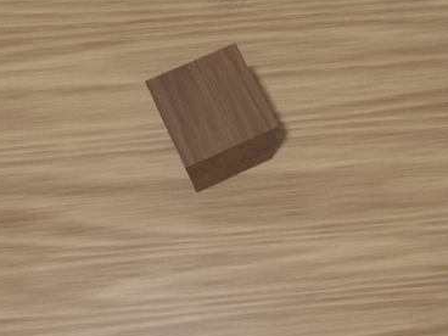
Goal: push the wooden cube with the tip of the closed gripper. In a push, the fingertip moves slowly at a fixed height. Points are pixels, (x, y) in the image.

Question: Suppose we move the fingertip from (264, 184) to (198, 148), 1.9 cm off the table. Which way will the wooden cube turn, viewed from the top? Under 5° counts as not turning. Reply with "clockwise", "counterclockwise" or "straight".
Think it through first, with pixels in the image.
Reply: In the image, it goes mostly left.
The center of mass is at (214, 123). Projected to the push's height, it's at (215, 128).
The push's line passes below the center of mass.
Pushing left, below the center of mass, turns it clockwise.
Answer: clockwise
